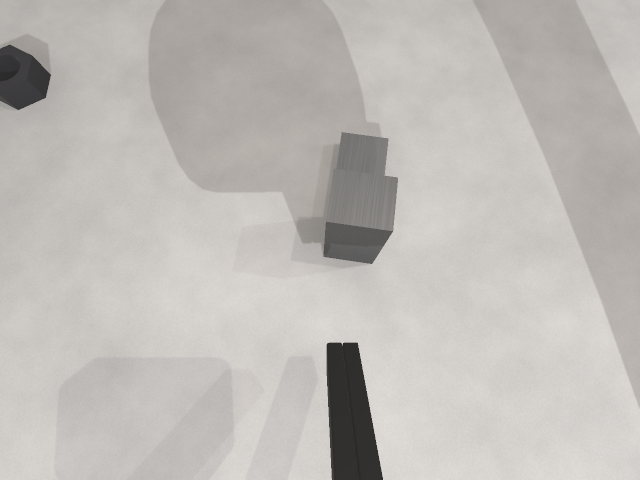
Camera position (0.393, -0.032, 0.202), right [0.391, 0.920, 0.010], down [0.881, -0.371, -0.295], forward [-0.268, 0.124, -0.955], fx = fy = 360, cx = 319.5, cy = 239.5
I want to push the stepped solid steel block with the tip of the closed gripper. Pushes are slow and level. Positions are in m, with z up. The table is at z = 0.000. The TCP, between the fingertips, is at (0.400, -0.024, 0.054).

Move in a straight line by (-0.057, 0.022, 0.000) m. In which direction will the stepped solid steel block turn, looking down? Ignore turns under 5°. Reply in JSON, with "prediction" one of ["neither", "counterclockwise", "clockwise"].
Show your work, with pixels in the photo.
The push goes from (342, 359) to (335, 213).
In the photo, it goes mostly up.
The center of mass is at (356, 207). Projected to the push's height, it's at (364, 180).
The push's line passes left of the center of mass.
Pushing up, left of the center of mass, turns it clockwise.
Answer: {"prediction": "clockwise"}

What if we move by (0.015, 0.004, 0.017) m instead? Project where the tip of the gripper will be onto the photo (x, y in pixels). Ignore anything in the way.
(374, 397)

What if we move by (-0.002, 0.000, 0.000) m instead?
(339, 353)

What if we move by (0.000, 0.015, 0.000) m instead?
(377, 343)

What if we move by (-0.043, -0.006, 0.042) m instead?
(276, 235)

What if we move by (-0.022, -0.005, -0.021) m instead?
(309, 315)
